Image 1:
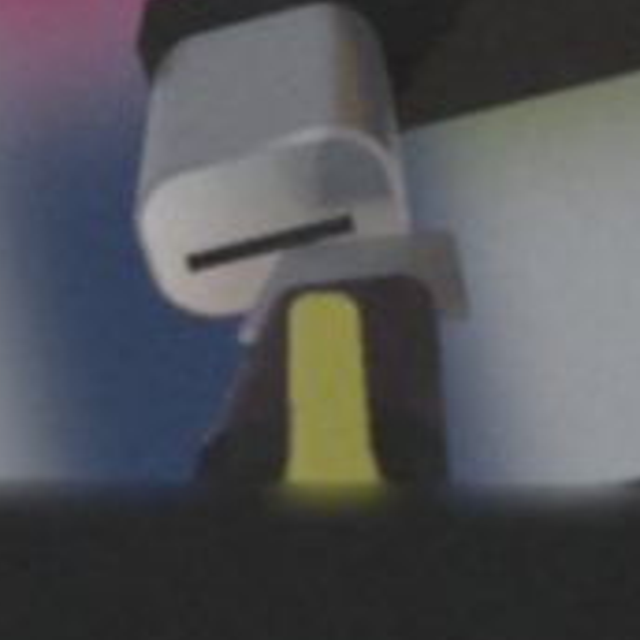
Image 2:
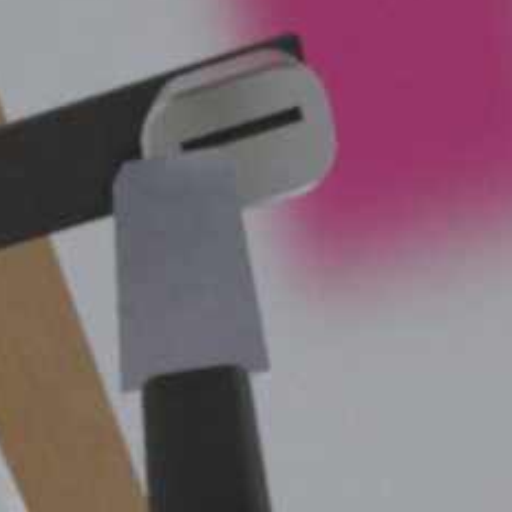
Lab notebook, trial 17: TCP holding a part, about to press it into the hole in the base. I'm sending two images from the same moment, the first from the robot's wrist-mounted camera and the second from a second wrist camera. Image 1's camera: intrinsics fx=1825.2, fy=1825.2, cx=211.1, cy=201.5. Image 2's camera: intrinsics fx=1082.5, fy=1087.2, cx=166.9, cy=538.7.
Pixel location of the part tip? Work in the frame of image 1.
(370, 239)
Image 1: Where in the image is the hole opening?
(269, 243)
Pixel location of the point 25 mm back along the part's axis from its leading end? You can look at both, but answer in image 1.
(365, 264)
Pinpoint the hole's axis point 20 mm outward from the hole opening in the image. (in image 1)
(269, 317)
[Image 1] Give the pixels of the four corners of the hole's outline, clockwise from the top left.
(183, 255), (351, 213), (356, 232), (189, 273)
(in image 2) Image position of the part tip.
(170, 156)
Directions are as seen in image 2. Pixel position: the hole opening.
(241, 131)
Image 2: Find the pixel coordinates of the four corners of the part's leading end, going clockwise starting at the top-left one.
(124, 162), (216, 147), (216, 150), (125, 165)
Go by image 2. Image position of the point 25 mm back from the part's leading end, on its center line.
(178, 227)
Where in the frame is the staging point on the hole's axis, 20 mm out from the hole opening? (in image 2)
(244, 144)
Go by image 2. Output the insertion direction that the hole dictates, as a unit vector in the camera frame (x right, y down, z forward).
[0.03, -0.45, 0.89]
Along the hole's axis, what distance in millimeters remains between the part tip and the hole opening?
6 mm
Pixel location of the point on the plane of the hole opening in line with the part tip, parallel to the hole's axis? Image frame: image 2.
(171, 152)
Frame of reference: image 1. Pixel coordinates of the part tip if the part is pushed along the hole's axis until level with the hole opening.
(368, 220)
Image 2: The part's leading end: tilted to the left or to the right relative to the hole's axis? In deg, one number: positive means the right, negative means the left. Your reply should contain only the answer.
-4.7
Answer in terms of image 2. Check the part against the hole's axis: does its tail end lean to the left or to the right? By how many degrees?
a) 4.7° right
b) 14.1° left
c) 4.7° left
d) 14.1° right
a
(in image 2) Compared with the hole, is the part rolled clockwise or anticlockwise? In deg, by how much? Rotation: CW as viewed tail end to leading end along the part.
clockwise, 8.1°
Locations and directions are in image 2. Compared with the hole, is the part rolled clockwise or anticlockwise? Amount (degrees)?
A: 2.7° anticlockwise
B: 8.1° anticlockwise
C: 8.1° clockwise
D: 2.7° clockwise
C
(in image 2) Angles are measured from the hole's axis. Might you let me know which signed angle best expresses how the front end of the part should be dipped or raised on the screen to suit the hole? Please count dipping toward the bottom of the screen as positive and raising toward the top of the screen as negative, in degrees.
+20.8°
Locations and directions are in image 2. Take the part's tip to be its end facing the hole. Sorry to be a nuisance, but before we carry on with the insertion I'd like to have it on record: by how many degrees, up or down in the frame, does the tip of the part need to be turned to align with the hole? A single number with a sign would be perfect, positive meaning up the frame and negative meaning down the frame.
-20.8°
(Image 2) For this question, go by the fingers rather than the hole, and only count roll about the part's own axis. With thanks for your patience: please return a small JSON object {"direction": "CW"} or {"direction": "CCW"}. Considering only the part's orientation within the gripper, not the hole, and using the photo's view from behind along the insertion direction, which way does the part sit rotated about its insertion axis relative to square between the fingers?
{"direction": "CCW"}
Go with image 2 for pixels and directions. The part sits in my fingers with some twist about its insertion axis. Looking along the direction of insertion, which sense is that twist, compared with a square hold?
Counterclockwise
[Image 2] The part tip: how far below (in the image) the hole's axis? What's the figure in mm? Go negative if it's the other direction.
4
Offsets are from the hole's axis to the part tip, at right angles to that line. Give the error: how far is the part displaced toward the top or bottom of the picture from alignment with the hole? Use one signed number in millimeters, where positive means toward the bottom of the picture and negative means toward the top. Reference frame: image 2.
+4 mm
